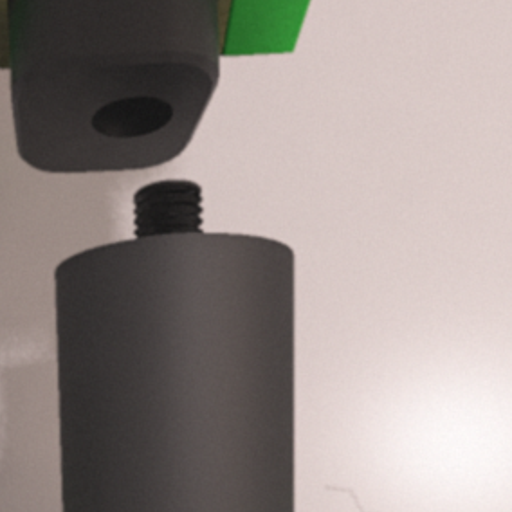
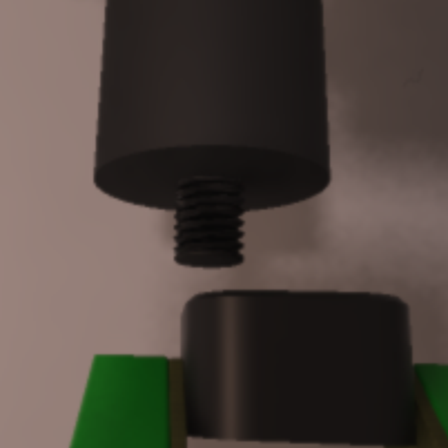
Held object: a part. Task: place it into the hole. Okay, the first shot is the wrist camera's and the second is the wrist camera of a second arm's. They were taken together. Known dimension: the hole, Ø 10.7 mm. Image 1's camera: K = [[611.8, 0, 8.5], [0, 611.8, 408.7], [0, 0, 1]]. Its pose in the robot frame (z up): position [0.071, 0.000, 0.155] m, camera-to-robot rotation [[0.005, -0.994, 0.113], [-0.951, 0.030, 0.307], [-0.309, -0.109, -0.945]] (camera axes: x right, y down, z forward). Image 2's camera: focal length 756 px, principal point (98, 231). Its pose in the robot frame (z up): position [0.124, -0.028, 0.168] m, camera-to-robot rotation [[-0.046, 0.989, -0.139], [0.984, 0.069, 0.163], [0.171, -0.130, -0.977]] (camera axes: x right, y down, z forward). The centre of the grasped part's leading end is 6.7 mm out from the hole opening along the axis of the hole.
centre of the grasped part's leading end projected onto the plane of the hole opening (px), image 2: (208, 310)
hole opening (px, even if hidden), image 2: (262, 303)
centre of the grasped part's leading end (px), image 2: (208, 262)
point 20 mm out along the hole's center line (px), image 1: (135, 268)
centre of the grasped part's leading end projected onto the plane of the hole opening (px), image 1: (165, 146)
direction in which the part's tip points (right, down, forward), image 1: [-0.01, -1.00, 0.03]
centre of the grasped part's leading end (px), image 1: (167, 191)
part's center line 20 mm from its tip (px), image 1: (169, 329)
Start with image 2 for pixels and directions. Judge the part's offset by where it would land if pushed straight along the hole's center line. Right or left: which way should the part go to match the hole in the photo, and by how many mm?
Right, 7 mm
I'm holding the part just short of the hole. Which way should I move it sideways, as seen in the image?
Right.
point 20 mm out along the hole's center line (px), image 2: (260, 150)
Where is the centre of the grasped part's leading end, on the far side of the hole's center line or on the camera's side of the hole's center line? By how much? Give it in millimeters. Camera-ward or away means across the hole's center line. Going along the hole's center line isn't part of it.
8 mm to the far side
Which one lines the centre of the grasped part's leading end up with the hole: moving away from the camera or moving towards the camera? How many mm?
8 mm towards
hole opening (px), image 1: (131, 118)
